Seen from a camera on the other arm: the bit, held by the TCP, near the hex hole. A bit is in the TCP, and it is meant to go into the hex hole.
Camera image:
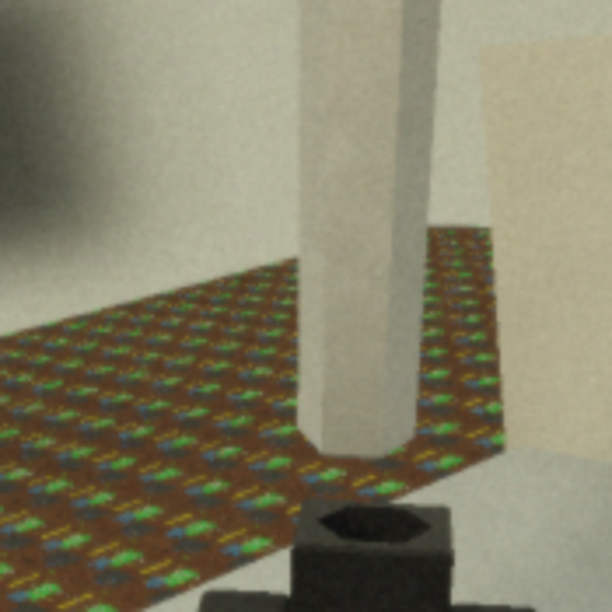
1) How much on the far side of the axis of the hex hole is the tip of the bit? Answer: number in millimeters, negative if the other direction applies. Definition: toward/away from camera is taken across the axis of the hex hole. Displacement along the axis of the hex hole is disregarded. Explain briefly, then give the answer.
Tip at [356, 439], hex hole at [374, 523]
Gap along the axis ≈ 7.5 mm
Pushed straight in, it lands at [352, 525]
Its miss has a component of 2.8 px toward the camera
Scale that way ≈ 4.04 px/mm
Offset = 2.8 / 4.04 = 0.7 mm
So: -0.7
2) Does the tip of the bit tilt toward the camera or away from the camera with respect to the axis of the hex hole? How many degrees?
9° away
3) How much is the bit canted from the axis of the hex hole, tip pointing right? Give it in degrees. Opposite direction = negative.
1
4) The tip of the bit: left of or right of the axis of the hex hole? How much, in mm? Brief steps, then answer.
Tip at [356, 439], hex hole at [374, 523]
Gap along the axis ≈ 7.5 mm
Pushed straight in, it lands at [352, 525]
Its miss has a component of 22.6 px left
Scale that way ≈ 11.65 px/mm
Offset = 22.6 / 11.65 = 1.9 mm
So: 1.9 mm left
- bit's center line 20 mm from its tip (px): [364, 186]
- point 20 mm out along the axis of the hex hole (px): [387, 282]
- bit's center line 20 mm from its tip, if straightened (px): [367, 178]
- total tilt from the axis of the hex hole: 9°
